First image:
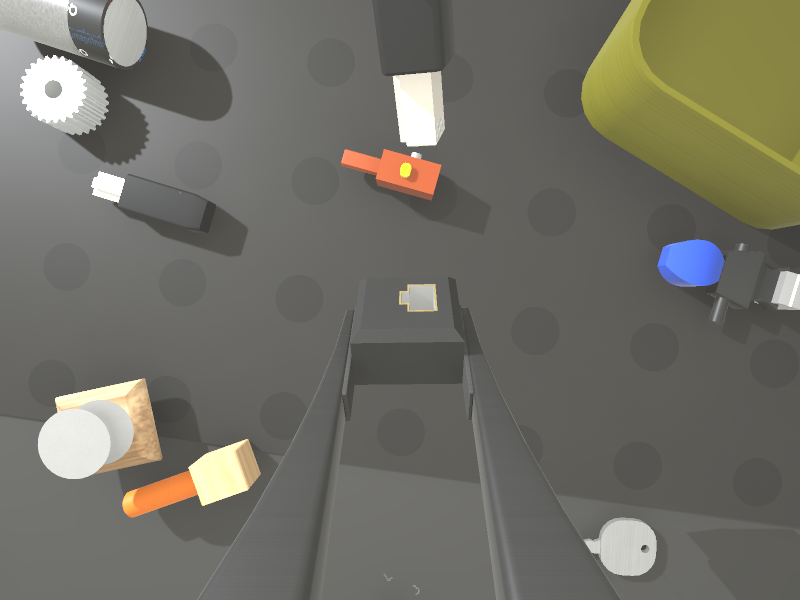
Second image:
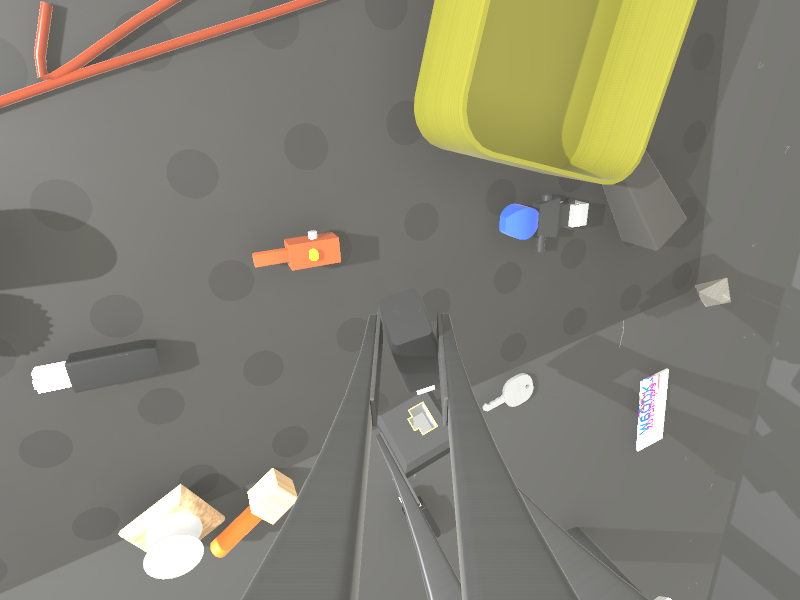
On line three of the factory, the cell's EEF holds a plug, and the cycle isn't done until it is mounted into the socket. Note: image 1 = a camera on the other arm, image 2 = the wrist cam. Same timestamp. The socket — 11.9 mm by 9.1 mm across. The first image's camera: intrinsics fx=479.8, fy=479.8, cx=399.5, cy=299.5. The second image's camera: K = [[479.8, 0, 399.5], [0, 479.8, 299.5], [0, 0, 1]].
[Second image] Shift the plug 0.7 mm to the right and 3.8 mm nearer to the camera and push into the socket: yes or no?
No. Tilt the plug's tail end 5° to the right and 2° further from the camera, pivoting on its leading end. Roll it 13° anticlockwise, as seen from its tail end. Then make that move, and push it straight in.
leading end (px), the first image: x=426, y=138
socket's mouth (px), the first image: x=421, y=297
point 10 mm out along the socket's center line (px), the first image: x=421, y=265
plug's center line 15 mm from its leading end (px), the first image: x=420, y=66
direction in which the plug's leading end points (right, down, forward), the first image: [0.12, 0.82, 0.56]
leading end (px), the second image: x=421, y=377
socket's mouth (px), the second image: x=422, y=418
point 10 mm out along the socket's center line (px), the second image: x=422, y=411
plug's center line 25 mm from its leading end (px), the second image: x=415, y=354
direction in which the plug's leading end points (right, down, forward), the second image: [0.12, 0.44, 0.89]
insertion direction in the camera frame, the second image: [0.04, 0.48, 0.88]
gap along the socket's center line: 41.4 mm
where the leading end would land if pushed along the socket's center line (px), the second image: x=421, y=409
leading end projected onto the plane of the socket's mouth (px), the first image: x=426, y=289
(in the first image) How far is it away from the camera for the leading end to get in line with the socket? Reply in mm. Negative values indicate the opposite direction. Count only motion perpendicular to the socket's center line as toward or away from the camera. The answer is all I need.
-3.7
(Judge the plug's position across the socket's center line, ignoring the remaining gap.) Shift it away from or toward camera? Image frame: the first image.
Toward
